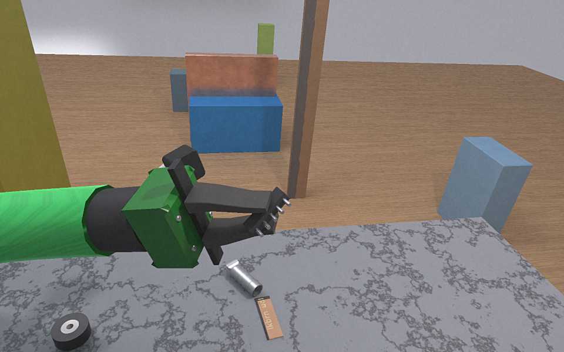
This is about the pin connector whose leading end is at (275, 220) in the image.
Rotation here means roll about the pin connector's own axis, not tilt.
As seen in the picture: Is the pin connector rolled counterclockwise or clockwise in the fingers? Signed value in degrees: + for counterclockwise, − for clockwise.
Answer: 24
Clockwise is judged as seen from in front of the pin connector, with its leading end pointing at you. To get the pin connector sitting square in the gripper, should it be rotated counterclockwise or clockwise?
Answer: clockwise
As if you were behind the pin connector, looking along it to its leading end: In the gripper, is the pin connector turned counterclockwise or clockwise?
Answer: clockwise
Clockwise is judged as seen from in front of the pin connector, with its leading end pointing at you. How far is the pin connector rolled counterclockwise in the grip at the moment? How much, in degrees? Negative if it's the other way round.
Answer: 24
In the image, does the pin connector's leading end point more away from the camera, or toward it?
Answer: toward
